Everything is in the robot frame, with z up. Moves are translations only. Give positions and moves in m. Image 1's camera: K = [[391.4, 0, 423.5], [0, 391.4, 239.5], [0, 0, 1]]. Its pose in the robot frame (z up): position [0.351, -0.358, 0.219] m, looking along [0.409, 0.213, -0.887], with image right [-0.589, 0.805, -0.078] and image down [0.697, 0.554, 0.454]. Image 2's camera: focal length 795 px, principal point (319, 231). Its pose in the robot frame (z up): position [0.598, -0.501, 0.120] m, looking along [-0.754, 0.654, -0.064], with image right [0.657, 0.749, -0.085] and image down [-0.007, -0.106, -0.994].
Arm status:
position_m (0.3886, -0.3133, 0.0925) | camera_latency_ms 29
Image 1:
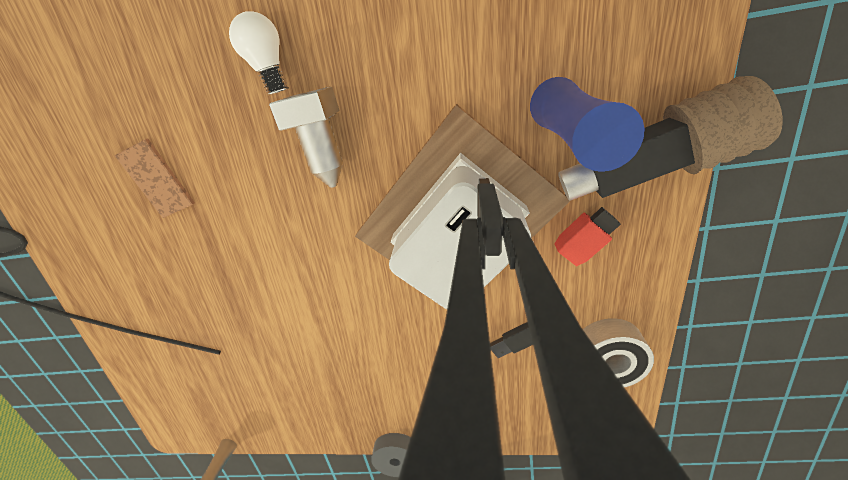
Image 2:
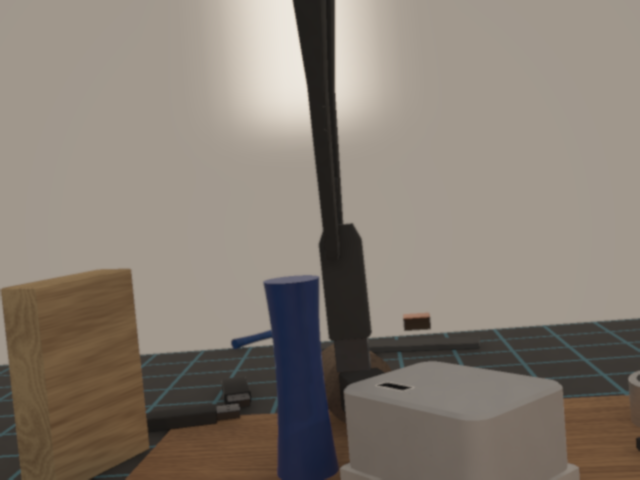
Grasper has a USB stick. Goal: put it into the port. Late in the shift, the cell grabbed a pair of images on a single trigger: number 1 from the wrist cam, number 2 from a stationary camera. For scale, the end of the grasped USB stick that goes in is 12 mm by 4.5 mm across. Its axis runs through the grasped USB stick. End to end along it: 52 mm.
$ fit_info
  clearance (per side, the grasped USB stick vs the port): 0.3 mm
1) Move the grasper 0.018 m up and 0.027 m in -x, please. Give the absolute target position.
(0.3616, -0.3133, 0.1105)
